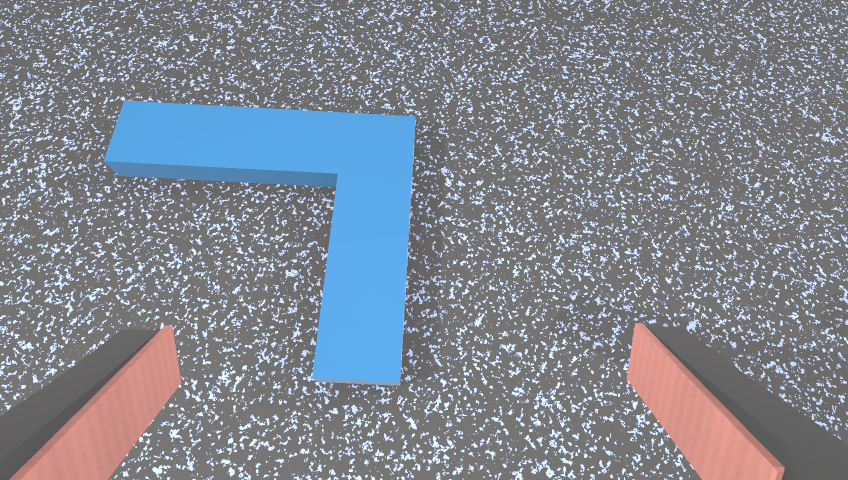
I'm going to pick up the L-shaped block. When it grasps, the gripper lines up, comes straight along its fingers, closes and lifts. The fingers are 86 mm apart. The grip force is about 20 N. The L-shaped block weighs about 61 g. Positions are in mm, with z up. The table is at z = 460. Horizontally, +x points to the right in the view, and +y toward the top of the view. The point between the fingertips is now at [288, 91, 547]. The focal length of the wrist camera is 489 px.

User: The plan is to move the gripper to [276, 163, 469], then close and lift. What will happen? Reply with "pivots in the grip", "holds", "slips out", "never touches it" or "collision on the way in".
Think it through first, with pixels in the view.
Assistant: Open fingertips: [267, 200] and [486, 201]
Their height above the table: 9 mm
Way in: clear.
The fingers overlap it by 9 mm from their tips.
Width at the pads: 29 mm
Once gripped, the pads press on it head-on.
Weight: about 61 g
Center of mass: [304, 193]
The pads can hold that.
Answer: holds
